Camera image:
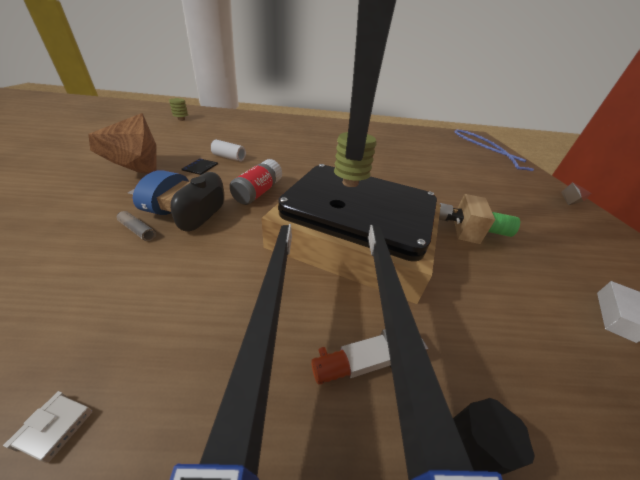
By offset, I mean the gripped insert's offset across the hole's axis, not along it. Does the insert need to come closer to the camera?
No.
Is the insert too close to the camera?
Yes.
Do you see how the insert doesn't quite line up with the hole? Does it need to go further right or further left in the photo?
It needs to go further left.
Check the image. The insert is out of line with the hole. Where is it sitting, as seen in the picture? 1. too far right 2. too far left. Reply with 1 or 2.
1
